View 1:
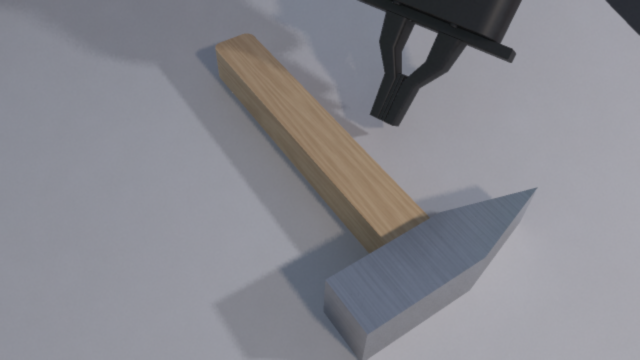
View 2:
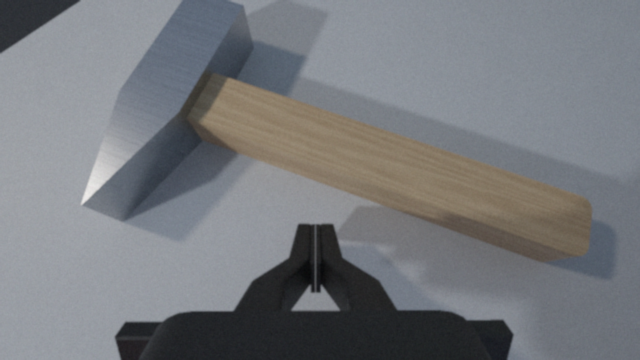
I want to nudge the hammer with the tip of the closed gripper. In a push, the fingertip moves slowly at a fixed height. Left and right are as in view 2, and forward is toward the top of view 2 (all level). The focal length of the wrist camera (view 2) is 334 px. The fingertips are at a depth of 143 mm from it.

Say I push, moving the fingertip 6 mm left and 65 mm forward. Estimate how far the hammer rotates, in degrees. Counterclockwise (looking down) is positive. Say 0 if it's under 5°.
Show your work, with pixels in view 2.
The push goes from (315, 237) to (303, 105).
In view 2, it goes mostly up.
The center of mass is at (199, 94).
The push's line passes right of the center of mass.
Pushing up, right of the center of mass, turns it counterclockwise.
Answer: 28

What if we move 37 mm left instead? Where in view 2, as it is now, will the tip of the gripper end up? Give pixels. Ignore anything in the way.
(229, 237)
